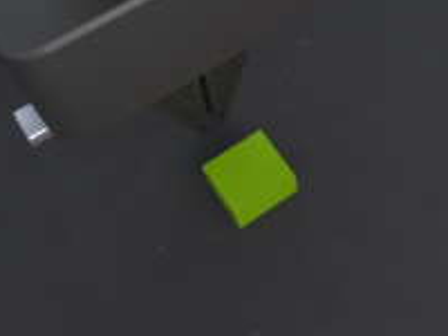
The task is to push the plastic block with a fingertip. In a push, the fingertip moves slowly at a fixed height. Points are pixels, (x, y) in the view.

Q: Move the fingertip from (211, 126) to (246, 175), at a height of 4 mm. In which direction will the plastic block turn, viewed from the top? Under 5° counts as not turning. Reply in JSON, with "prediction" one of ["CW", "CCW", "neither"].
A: {"prediction": "neither"}
